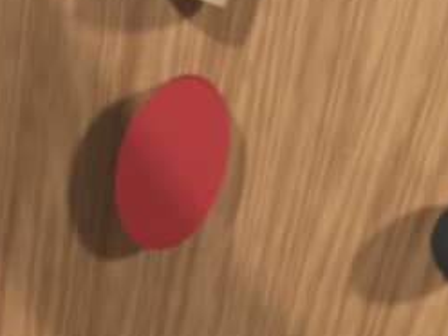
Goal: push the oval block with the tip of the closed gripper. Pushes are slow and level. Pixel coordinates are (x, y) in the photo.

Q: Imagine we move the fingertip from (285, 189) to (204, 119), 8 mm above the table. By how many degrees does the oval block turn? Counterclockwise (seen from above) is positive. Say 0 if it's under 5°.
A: 30
